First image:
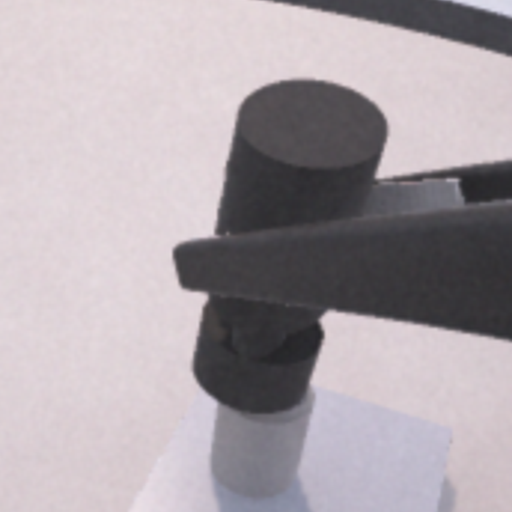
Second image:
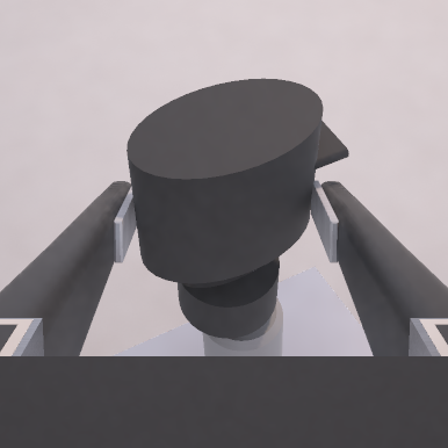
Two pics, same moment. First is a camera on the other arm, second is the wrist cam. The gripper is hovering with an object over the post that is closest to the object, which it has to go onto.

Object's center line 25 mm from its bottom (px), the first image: x=271, y=293
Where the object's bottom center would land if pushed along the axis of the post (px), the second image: x=228, y=302
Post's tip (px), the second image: x=242, y=310
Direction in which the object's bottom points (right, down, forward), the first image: [-0.13, 0.69, 0.71]

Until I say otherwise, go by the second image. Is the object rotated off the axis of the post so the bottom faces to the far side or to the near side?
Far side

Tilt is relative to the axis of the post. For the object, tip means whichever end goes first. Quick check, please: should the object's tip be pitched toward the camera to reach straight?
Yes

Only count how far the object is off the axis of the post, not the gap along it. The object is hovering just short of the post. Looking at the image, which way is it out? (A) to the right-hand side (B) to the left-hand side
B

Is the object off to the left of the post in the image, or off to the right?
It's off to the left.
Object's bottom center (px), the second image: x=227, y=293

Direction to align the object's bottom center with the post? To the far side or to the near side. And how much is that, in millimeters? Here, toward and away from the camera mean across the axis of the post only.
Near side, 3 mm

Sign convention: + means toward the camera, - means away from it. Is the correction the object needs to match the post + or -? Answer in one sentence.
The correction is +.
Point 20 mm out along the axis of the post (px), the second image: x=240, y=267
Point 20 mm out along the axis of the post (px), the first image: x=279, y=321
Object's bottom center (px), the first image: x=250, y=372
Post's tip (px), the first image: x=268, y=384
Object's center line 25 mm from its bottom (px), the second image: x=227, y=242

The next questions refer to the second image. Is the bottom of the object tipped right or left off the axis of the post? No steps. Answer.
Left
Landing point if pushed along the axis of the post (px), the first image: x=248, y=385
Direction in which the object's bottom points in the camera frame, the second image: [0.00, 0.76, 0.65]

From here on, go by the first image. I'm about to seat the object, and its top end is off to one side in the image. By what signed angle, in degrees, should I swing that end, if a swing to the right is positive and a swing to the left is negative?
-4.5°

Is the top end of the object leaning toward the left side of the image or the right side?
Right side
